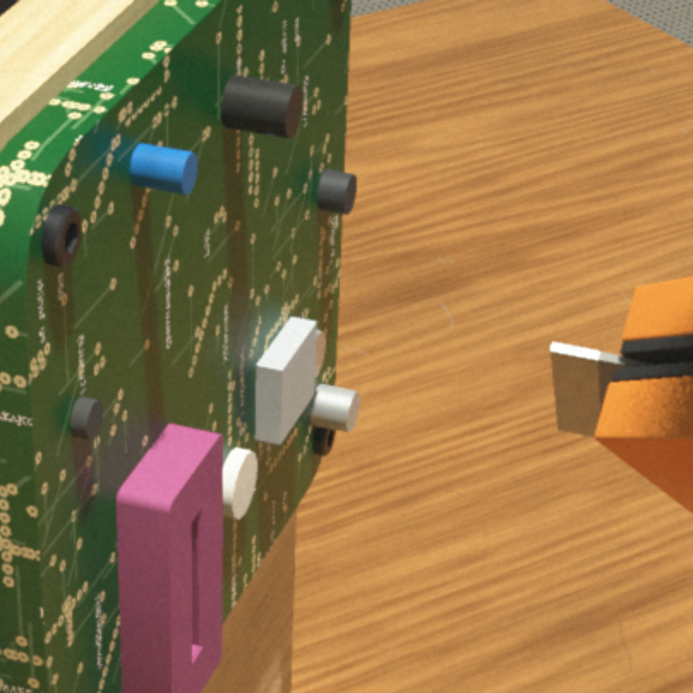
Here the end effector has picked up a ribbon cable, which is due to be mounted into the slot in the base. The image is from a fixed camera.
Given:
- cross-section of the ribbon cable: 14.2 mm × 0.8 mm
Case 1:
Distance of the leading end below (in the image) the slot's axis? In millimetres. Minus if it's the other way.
-23.9

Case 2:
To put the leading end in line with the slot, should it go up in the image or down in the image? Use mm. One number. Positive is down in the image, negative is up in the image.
23.9

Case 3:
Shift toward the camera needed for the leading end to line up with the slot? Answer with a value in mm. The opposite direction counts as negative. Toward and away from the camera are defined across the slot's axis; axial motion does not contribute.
-4.7

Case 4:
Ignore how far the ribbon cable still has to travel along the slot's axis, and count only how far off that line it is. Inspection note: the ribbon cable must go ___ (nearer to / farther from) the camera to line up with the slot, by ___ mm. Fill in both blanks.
Farther from, 4.7 mm

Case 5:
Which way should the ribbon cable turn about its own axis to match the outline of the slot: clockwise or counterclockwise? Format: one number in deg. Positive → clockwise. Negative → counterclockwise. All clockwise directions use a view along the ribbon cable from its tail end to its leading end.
31

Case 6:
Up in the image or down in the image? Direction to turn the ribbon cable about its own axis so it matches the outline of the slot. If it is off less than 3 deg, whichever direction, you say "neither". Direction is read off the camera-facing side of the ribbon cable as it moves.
up

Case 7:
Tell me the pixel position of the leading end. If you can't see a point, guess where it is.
[555, 387]

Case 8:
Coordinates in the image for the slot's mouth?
[197, 586]

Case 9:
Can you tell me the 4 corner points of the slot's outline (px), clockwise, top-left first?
[201, 511], [201, 646], [193, 659], [192, 523]

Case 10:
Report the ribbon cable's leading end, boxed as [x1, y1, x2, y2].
[550, 342, 559, 430]

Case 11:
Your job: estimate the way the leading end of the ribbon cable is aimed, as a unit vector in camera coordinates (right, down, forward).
[-0.94, -0.22, 0.28]

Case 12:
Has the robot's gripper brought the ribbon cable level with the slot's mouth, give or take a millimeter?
no

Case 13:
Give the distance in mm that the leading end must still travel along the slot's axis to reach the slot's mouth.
29.1 mm

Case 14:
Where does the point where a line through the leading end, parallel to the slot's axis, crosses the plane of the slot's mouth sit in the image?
[237, 325]

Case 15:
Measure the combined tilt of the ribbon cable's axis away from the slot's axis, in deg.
0 deg
